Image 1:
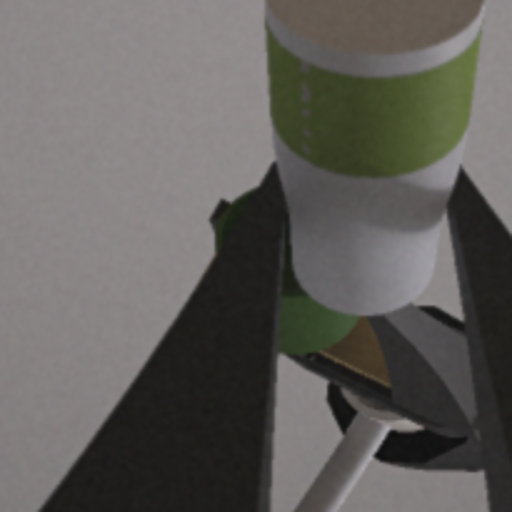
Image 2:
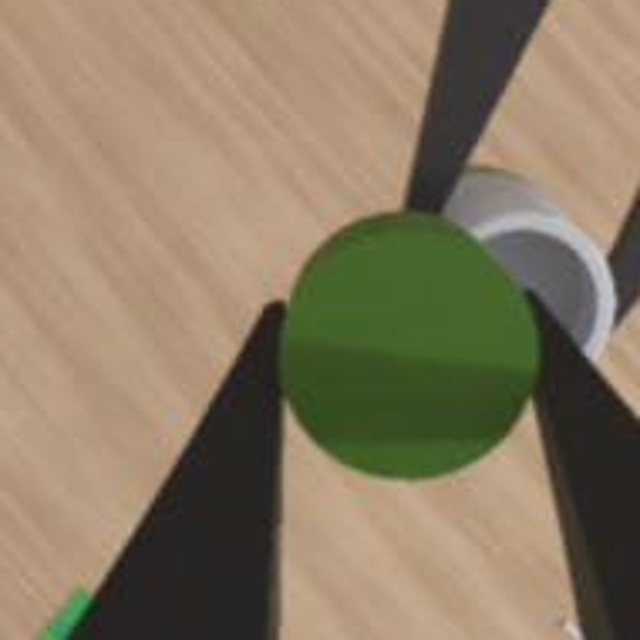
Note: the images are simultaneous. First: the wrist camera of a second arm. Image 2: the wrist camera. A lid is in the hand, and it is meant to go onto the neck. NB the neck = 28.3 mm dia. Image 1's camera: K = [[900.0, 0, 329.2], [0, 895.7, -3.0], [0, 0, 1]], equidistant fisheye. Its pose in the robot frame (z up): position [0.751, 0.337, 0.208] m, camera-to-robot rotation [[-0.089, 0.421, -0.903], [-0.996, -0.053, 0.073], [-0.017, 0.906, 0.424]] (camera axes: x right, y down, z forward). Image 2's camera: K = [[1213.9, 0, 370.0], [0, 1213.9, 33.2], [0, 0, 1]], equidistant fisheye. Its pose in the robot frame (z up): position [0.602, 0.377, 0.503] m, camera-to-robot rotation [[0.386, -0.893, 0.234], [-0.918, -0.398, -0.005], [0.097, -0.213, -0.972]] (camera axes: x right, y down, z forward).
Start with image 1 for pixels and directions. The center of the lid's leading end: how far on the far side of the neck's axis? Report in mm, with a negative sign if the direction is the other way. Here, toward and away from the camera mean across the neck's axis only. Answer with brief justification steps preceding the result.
Image 1: leading end at (290, 235), neck at (363, 259)
Image 2: leading end at (400, 322), neck at (520, 307)
Let g be the gap along the axis, d the offset away from image 1's camera, and s the offset to the right in image 1
s ≈ -14.9 mm
In image 1 it looks -4.3 mm out along the axis: 0.61 g - 0.79 d - 0.05 s = -4.3
In image 2 it looks -14.6 mm across the axis (right is positive): -0.92 d + 0.39 s = -14.6
Solving: g = 4.1 mm, d = 9.6 mm
So: 9.6
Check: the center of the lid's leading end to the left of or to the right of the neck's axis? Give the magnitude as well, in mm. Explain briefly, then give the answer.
Leading end at (290, 235), neck at (363, 259)
Gap along the axis ≈ 4.0 mm
Pushed straight on, it lands at (290, 223)
Its miss has a component of 73.4 px left
Scale that way ≈ 4.95 px/mm
Offset = 73.4 / 4.95 = 14.8 mm
So: Left, 14.8 mm
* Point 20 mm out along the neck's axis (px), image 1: (361, 313)
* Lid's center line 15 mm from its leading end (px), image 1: (292, 276)
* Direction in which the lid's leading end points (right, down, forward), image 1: [0.00, -0.81, -0.59]
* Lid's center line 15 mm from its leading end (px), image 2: (406, 345)
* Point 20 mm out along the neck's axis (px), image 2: (542, 335)
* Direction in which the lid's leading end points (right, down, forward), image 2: [-0.02, 0.04, 1.00]
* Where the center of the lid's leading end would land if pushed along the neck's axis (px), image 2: (399, 317)
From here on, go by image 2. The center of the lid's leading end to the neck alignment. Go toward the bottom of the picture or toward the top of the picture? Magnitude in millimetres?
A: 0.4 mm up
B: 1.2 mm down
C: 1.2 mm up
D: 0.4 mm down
C
